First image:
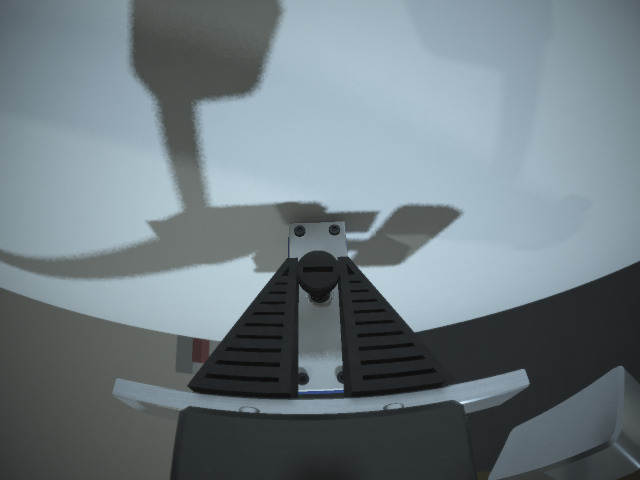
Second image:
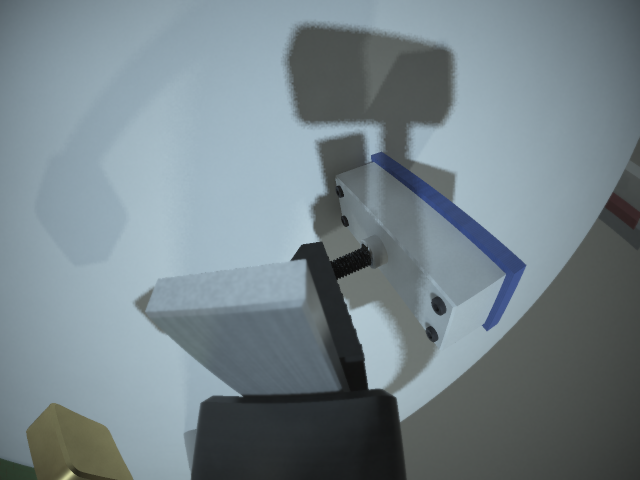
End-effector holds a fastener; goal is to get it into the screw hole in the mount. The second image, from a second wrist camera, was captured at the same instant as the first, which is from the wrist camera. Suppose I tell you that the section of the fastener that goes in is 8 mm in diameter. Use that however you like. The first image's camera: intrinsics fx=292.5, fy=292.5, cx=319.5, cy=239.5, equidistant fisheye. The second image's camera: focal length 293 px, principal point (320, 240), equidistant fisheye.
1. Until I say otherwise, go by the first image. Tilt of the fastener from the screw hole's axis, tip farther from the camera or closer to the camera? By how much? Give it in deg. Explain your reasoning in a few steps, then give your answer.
Tip at (318, 292)
20 mm back along its center line: (318, 277)
If it were straight, that would be at (318, 277)
The difference has a component of 0.0 px closer to the camera
At about 2.53 px/mm, that's 0.0 / 2.53 = 0.0 mm
Its rear end leans asin(0.0 / 20) = 0° that way
=> 0 degrees
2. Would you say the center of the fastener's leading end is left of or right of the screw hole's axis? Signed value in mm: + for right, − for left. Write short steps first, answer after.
Tip at (318, 292), screw hole at (320, 292)
Gap along the axis ≈ 0.1 mm
Pushed straight in, it lands at (318, 292)
Its miss has a component of 1.5 px left
Scale that way ≈ 2.29 px/mm
Offset = 1.5 / 2.29 = 0.7 mm
=> -0.7
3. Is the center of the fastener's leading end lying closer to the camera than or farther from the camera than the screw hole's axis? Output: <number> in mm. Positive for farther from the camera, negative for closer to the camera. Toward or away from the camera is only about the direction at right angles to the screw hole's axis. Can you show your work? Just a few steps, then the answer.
The first image: tip at (318, 292), screw hole at (320, 292)
The second image: tip at (366, 256), screw hole at (367, 254)
Let g be the gap along the axis, d the offset away from the first image's camera, and s the offset to the right in the first image
s ≈ -0.6 mm
In the first image it looks 0.1 mm out along the axis: 0.28 g + 0.96 d + 0.01 s = 0.1
In the second image it looks 0.3 mm out along the axis: 0.96 g + 0.18 d - 0.21 s = 0.3
Solving: g = 0.2 mm, d = 0.1 mm
=> 0.1
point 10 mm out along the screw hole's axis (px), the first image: (320, 285)
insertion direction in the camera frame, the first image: [0.00, 0.44, 0.90]
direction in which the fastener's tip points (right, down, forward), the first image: [0.00, 0.44, 0.90]
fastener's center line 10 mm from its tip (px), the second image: (343, 266)
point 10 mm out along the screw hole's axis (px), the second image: (343, 265)
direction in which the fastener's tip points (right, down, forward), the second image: [0.91, -0.38, 0.15]
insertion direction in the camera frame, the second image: [0.91, -0.38, 0.15]
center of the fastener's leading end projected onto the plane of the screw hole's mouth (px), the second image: (367, 256)
